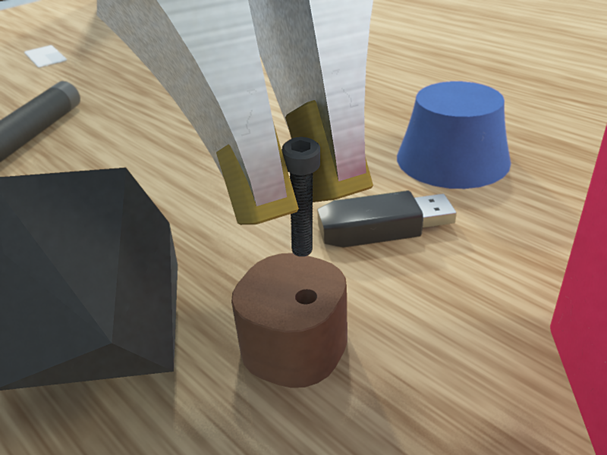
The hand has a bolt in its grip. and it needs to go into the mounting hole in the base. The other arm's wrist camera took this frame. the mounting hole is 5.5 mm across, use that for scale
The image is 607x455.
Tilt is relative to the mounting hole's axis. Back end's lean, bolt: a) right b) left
a
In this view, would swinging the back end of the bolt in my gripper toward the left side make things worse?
No
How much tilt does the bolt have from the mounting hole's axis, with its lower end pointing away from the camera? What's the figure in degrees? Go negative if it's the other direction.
5
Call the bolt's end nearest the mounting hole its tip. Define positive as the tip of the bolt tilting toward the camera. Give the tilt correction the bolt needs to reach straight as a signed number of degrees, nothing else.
5
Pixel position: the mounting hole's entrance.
(306, 296)
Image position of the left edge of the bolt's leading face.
(291, 250)
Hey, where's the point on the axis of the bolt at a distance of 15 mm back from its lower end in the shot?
(301, 199)
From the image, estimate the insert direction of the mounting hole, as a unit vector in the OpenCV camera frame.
[0.05, 0.81, 0.59]
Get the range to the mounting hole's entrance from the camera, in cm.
14.5 cm
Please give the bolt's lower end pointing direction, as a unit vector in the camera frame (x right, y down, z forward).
[0.01, 0.75, 0.66]
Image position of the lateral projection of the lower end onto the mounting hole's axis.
(302, 249)
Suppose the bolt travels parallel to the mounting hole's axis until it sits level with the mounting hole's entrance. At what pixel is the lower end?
(305, 296)
